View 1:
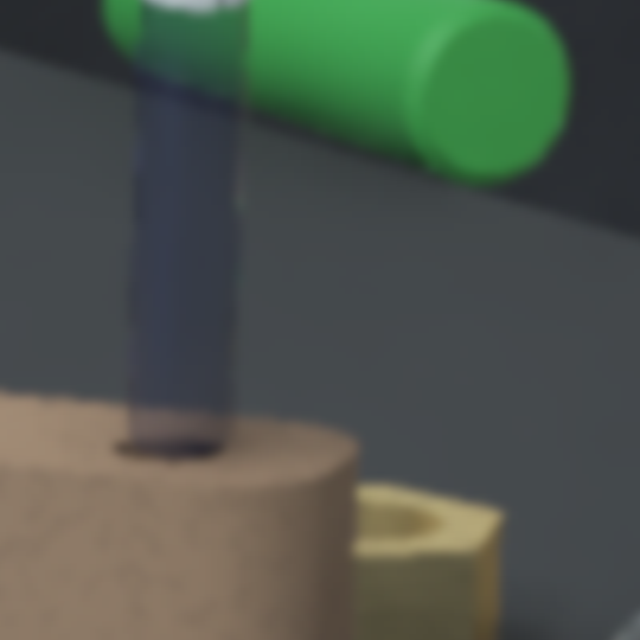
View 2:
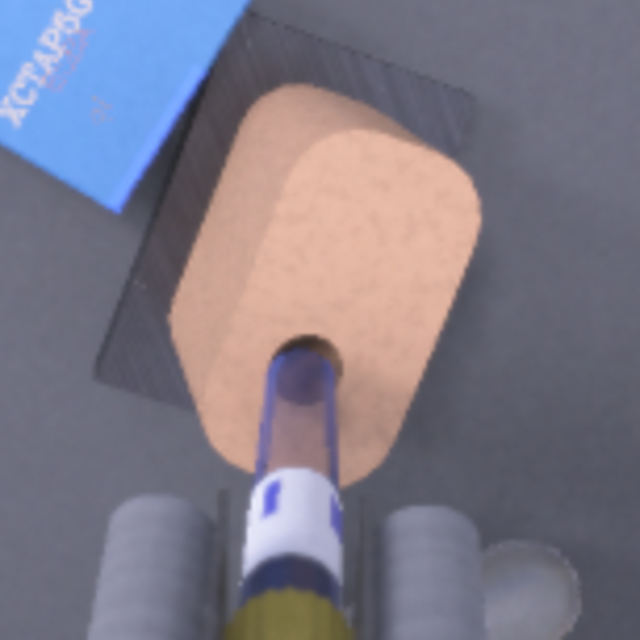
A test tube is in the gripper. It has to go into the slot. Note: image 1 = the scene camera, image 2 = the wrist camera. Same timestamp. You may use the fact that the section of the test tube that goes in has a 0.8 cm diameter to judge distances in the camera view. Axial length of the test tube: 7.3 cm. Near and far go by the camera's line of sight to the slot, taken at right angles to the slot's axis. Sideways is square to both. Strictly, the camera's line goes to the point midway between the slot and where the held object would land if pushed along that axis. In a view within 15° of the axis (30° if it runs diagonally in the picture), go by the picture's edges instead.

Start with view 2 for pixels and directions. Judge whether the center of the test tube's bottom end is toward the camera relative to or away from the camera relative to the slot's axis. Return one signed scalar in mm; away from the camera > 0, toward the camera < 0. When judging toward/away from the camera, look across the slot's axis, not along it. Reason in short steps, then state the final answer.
View 2: tip at [301, 380], slot at [305, 370]
View 1: tip at [179, 441], slot at [167, 449]
Let g be the gap along the axis, d the offset away from view 2's camera, and s the offset to the right in view 2
s ≈ -1.0 mm
In view 2 it looks 0.7 mm out along the axis: 0.37 g + 0.93 d + 0.01 s = 0.7
In view 1 it looks 0.7 mm out along the axis: 0.97 g + 0.12 d + 0.19 s = 0.7
Solving: g = 0.9 mm, d = 0.4 mm
=> 0.4
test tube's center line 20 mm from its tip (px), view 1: [188, 196]
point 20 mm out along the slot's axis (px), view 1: [173, 191]
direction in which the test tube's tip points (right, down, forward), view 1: [-0.03, 0.91, 0.41]
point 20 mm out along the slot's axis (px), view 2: [342, 432]
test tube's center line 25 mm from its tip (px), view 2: [297, 462]
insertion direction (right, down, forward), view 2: [-0.12, -0.07, 0.99]
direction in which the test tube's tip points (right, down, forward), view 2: [0.08, -0.07, 0.99]
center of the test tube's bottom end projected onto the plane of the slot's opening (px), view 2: [299, 377]
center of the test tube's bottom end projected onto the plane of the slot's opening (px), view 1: [178, 451]
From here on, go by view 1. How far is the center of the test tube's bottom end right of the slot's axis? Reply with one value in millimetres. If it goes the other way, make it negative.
0.9
